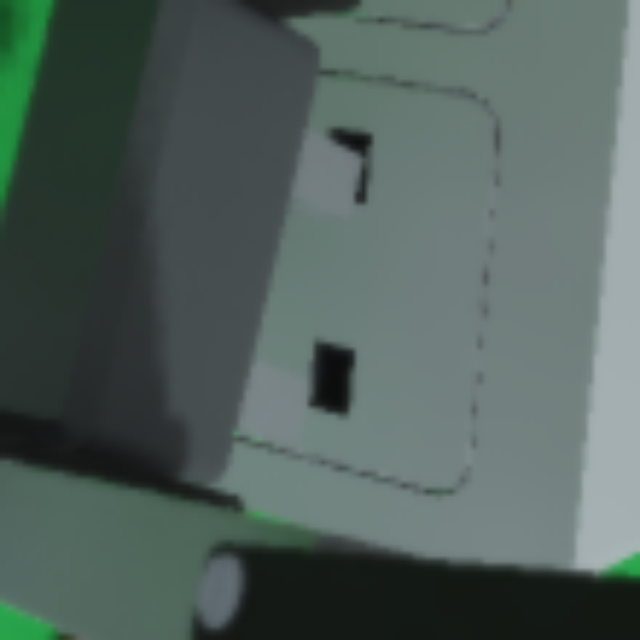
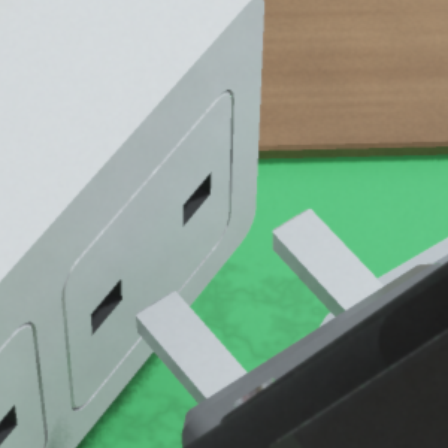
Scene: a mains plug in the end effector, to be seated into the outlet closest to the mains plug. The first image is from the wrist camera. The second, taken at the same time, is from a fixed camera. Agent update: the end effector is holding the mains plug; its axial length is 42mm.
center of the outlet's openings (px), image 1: x=339, y=272
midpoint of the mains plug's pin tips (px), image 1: x=315, y=299
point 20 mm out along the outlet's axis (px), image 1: x=224, y=303
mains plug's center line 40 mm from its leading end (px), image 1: x=74, y=197
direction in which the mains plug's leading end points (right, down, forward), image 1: [0.64, 0.25, 0.73]
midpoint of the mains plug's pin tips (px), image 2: x=222, y=267
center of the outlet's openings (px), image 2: x=152, y=252
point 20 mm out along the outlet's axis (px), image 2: x=278, y=317
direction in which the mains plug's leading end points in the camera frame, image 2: [-0.58, -0.67, 0.46]
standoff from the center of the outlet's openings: 11 mm
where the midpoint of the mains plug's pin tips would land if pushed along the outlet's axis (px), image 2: x=152, y=231
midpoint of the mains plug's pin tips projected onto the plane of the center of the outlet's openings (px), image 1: x=376, y=282
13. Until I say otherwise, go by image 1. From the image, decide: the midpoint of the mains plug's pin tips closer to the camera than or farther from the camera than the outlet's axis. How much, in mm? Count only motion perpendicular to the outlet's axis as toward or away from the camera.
closer, 4 mm
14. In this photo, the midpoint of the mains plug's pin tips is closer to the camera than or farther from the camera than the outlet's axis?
closer
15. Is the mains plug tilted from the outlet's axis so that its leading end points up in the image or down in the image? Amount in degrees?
down, 20°
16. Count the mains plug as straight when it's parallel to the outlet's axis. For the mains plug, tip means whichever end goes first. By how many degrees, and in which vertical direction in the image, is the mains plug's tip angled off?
20° down
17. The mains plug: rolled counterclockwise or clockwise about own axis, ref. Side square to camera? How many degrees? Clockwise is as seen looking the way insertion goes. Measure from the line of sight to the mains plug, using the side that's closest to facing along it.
counterclockwise, 12°
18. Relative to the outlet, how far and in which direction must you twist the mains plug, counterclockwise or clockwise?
Twist it 3° clockwise.
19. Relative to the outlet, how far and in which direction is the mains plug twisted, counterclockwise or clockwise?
It's twisted 3° counterclockwise.
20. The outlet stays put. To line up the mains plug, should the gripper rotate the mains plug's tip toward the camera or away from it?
Rotate the tip 8° toward the camera.
